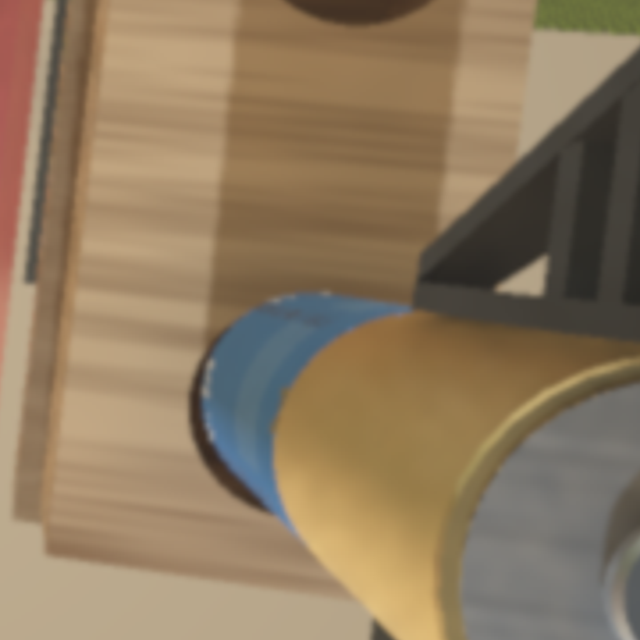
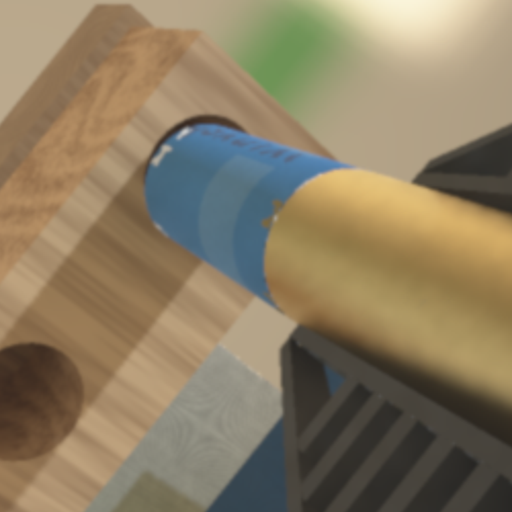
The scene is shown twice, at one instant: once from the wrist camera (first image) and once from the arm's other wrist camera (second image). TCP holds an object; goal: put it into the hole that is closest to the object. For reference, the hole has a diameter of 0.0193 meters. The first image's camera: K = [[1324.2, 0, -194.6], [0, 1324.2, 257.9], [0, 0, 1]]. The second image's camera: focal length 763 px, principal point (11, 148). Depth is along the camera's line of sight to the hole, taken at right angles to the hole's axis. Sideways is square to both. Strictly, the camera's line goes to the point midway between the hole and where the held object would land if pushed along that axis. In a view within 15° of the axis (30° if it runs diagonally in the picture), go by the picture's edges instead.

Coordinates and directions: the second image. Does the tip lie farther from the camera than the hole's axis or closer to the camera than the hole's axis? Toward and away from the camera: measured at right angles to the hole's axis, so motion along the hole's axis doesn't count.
closer
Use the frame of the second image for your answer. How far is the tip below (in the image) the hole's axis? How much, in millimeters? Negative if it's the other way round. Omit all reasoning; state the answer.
1.2
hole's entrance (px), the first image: (300, 410)
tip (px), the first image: (311, 398)
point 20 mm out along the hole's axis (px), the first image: (359, 444)
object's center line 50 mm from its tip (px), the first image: (536, 514)
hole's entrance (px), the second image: (203, 177)
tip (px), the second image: (200, 184)
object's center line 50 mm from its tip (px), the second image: (472, 313)
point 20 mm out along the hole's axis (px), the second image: (278, 211)
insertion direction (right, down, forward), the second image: [-0.23, -0.18, 0.96]
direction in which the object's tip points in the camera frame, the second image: [-0.23, -0.18, 0.96]
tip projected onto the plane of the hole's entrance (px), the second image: (196, 182)
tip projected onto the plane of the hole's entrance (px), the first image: (307, 396)
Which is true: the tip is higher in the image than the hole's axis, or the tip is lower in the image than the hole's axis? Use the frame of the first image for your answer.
higher
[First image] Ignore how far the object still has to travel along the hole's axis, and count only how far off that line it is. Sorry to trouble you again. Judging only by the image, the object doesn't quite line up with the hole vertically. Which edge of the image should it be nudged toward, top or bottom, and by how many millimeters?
Bottom, 1.3 mm
